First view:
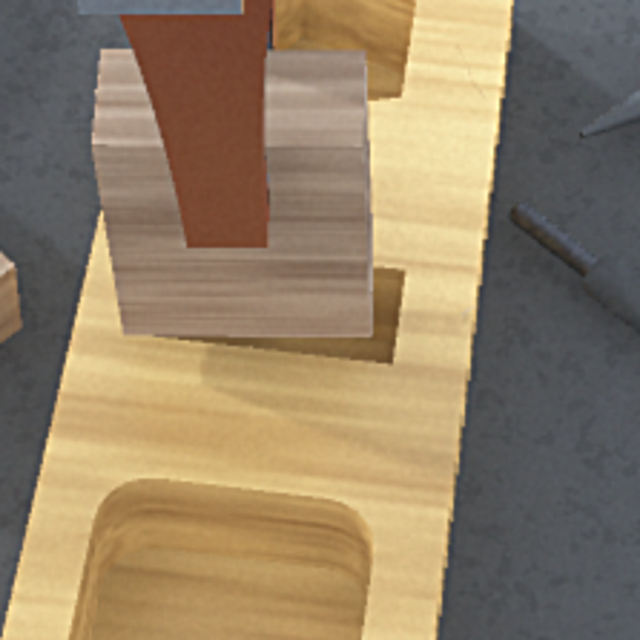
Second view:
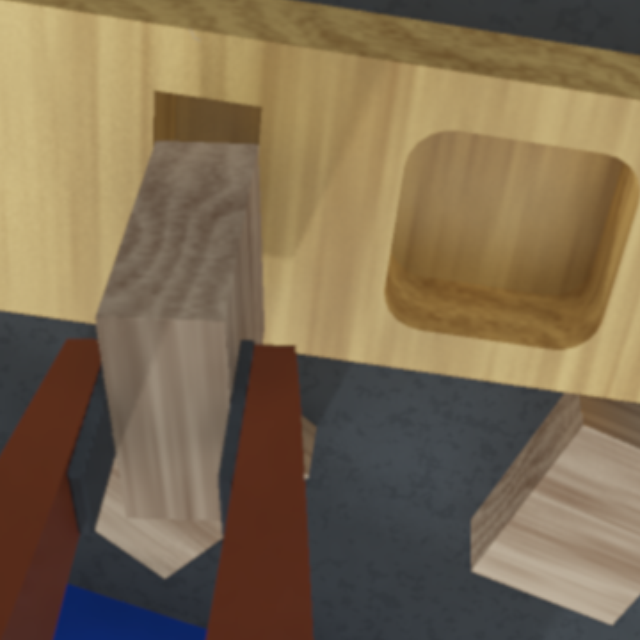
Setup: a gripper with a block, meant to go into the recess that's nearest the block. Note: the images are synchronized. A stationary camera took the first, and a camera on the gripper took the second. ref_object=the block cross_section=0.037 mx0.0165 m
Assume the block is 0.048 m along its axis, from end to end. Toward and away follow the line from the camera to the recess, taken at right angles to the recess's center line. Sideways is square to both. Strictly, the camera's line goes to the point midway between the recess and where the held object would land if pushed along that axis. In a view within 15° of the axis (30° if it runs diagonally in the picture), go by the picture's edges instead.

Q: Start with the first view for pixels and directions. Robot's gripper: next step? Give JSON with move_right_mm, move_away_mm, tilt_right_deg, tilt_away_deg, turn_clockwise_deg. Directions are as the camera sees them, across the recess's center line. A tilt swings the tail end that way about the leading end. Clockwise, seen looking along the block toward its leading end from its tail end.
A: {"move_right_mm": 3.9, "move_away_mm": 2.7, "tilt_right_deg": 3, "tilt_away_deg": 3, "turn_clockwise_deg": 6}

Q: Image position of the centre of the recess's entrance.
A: (275, 302)

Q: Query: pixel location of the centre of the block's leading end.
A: (249, 290)

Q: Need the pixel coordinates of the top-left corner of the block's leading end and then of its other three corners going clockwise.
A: (131, 243), (373, 245), (371, 338), (123, 335)

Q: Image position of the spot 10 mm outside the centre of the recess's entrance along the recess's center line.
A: (275, 262)

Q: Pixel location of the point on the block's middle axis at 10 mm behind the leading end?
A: (245, 252)

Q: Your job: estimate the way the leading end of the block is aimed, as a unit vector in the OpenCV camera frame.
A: [0.04, 0.61, 0.79]

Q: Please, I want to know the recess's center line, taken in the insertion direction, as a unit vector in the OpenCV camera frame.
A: [-0.01, 0.65, 0.76]

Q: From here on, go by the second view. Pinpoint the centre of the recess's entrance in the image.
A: (203, 201)

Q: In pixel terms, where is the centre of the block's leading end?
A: (213, 239)

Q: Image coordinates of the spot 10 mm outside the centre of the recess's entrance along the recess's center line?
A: (191, 229)

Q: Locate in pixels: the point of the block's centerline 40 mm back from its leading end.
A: (180, 389)

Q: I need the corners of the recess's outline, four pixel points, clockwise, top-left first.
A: (153, 90), (262, 106), (247, 300), (150, 285)

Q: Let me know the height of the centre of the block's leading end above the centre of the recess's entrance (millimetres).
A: 7 mm

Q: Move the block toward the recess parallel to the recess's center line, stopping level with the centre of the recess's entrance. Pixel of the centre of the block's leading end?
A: (220, 221)

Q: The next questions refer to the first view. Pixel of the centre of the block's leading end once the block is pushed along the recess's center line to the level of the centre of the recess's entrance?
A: (249, 316)

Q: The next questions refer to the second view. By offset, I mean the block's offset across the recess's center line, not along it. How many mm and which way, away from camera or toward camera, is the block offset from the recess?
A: 2 mm away from the camera.
